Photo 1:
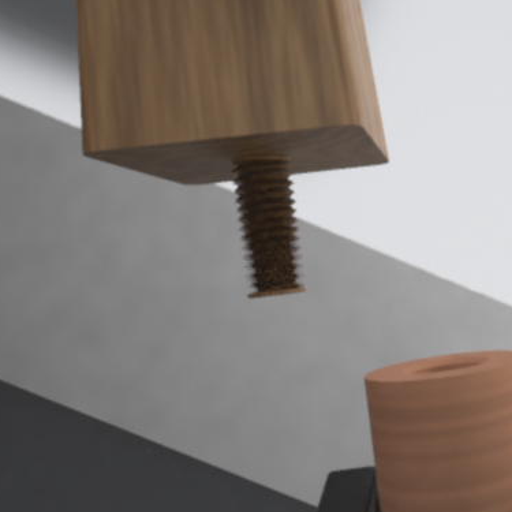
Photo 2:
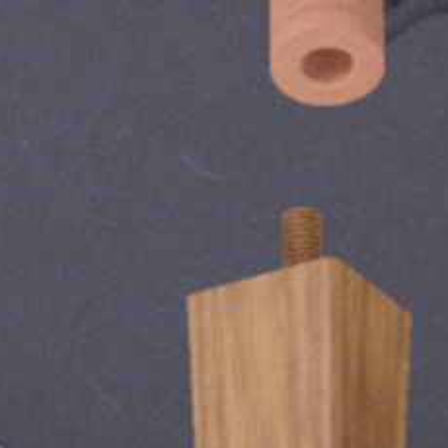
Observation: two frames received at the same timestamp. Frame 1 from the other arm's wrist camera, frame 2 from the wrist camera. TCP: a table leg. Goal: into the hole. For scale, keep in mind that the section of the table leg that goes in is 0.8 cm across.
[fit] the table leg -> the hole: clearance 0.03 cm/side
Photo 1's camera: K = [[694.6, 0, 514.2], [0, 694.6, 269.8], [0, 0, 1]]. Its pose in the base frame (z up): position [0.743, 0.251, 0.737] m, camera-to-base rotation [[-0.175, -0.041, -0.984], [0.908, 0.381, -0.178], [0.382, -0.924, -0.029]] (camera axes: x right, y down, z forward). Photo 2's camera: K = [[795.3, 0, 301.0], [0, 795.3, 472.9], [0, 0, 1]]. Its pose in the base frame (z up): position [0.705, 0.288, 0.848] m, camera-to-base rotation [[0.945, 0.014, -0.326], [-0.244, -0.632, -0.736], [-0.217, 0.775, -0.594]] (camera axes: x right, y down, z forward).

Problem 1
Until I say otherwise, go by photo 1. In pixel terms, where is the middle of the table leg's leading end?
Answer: (277, 295)
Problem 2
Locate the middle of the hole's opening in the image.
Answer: (446, 364)
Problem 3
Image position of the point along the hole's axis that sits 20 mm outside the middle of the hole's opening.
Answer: (424, 186)
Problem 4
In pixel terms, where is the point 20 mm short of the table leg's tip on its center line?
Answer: (259, 149)
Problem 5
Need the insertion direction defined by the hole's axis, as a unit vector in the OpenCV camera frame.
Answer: [0.12, 0.99, 0.01]
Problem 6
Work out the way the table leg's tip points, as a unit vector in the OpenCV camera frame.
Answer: [0.12, 0.99, 0.01]
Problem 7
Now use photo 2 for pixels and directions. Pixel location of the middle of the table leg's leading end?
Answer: (302, 217)
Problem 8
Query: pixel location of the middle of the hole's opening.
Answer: (327, 69)
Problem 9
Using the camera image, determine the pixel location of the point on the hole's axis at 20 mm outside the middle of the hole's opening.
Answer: (328, 183)
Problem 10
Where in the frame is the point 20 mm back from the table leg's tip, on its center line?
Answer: (302, 315)
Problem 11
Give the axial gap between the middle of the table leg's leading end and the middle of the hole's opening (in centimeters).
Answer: 0.98
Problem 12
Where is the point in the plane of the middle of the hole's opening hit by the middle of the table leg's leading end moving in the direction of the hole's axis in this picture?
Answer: (302, 170)
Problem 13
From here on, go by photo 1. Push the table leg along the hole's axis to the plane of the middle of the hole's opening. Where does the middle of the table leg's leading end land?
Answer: (286, 366)
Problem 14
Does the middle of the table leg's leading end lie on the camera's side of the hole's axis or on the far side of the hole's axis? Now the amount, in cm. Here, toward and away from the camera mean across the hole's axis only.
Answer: 2.22 cm to the far side
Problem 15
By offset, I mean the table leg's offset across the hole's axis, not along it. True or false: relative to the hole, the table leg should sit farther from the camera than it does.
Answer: False
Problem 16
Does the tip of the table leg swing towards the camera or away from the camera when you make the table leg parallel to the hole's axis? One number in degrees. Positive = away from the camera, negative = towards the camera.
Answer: 0.0
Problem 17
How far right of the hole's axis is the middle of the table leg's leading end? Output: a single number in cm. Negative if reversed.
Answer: -1.90
